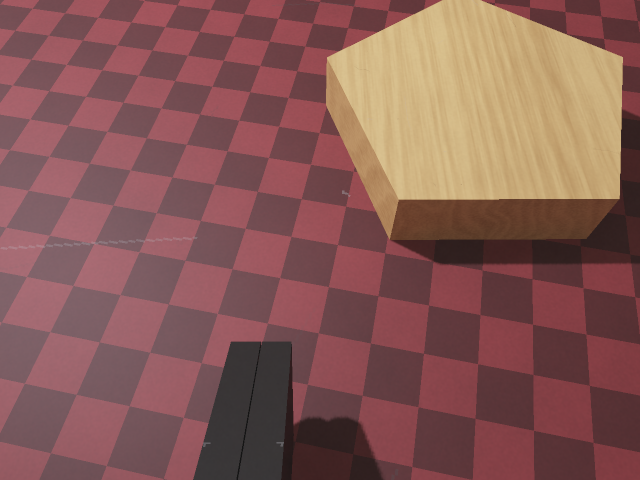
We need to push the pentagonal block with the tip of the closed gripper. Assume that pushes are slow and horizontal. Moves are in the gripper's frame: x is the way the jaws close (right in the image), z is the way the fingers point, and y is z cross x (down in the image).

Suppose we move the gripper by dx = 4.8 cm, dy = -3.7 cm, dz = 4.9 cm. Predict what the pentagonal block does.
It slides along with almost no turn.
